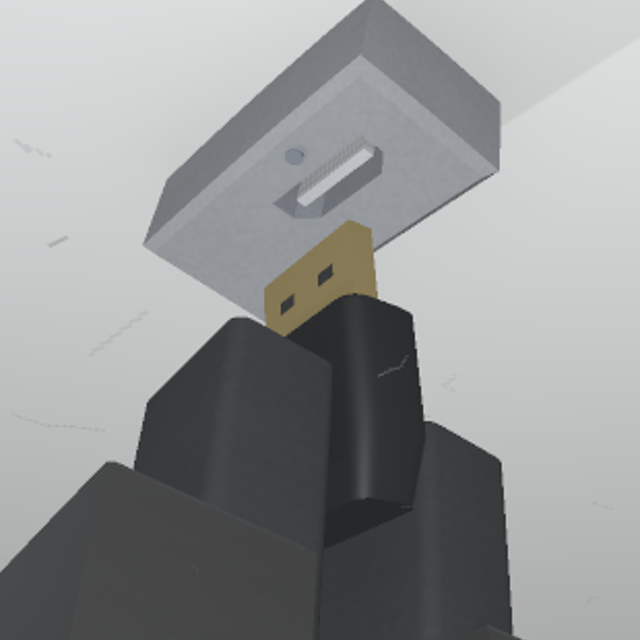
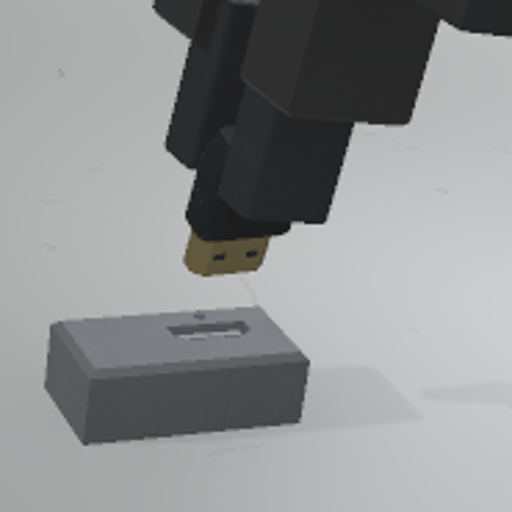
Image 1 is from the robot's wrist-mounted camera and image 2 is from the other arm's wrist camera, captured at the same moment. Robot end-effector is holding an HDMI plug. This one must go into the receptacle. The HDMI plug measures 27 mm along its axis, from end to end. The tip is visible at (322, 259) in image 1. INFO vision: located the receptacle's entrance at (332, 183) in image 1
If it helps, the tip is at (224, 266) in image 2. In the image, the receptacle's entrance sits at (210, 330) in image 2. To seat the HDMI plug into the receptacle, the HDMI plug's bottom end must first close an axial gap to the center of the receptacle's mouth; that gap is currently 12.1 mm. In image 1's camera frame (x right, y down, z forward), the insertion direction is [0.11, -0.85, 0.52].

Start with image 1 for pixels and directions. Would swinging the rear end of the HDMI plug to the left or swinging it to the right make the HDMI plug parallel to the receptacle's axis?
left
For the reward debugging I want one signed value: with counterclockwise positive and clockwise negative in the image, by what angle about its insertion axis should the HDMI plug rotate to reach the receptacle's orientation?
-3.4°
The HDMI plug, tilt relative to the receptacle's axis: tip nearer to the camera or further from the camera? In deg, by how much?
8.0° nearer
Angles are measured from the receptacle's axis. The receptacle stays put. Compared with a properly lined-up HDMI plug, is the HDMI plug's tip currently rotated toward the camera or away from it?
The tip is rotated 8.0° toward the camera.
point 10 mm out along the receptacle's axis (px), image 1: (319, 249)
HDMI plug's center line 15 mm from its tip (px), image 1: (331, 397)
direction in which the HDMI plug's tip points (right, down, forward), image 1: [-0.08, -0.93, 0.37]
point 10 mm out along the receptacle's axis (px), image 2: (218, 277)
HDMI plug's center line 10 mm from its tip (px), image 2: (238, 220)
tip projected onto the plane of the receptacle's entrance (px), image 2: (216, 330)
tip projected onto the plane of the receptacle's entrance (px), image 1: (338, 179)
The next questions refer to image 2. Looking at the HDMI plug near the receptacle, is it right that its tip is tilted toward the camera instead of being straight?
No
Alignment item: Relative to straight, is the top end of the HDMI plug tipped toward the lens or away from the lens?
The top end is tipped 13.1° toward the lens.
